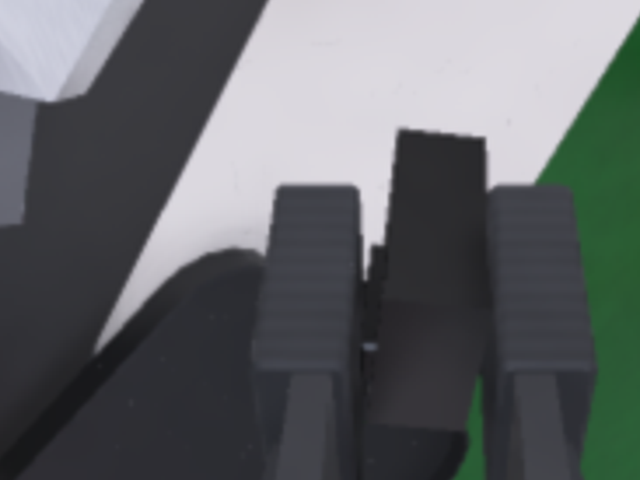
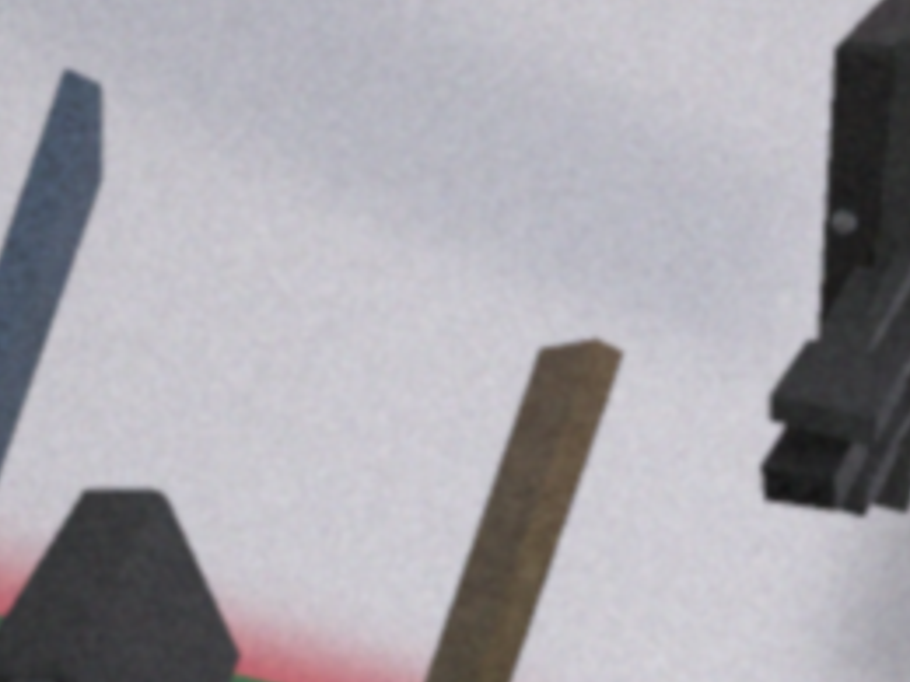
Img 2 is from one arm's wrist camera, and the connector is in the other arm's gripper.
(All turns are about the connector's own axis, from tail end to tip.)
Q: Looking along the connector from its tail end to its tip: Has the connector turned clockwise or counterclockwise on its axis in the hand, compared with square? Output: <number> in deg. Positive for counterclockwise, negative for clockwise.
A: -6
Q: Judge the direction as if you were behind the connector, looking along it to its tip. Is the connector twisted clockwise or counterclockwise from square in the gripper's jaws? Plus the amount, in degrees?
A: clockwise, 6°
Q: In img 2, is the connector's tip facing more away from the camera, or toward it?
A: toward
